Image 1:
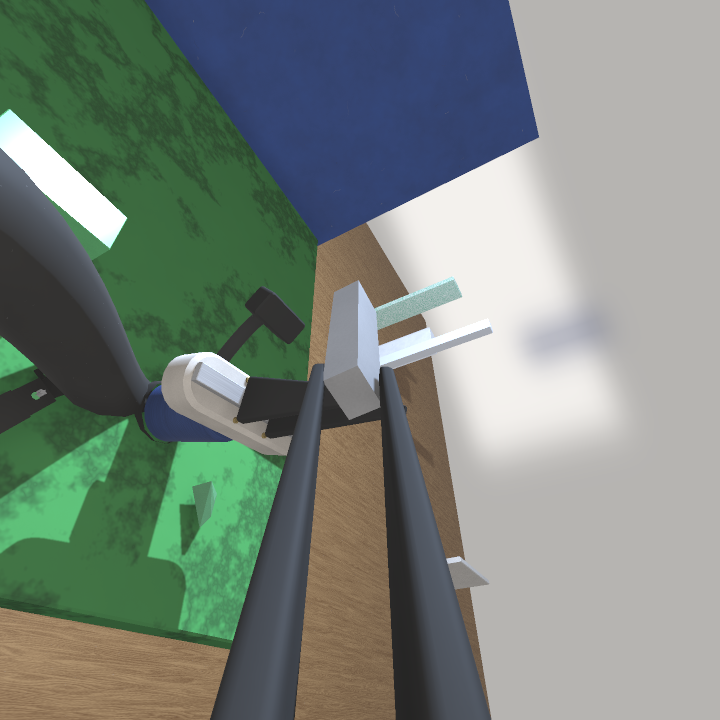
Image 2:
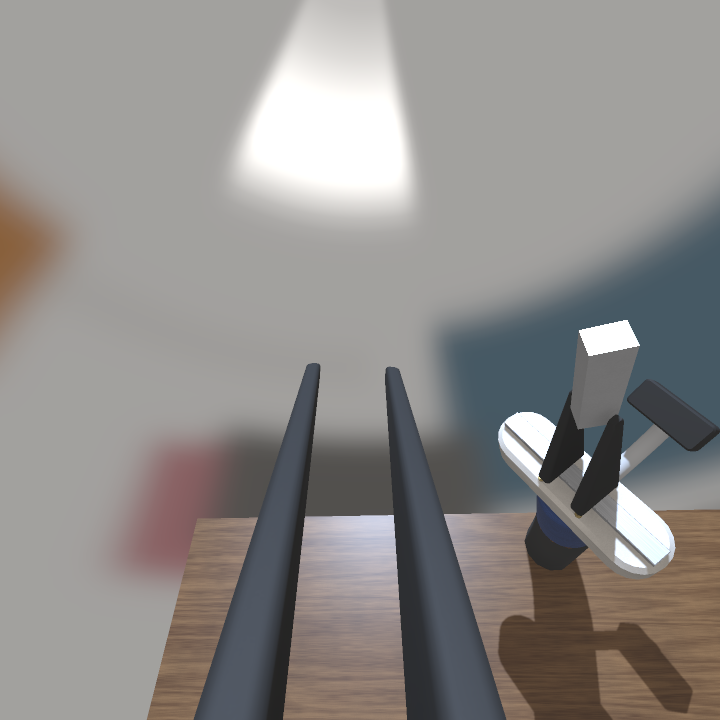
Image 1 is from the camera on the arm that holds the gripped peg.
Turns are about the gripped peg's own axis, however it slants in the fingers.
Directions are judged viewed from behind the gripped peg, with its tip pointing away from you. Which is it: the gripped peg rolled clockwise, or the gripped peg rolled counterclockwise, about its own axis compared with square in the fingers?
counterclockwise
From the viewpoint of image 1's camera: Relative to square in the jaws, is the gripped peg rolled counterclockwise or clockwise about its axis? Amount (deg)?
31° counterclockwise
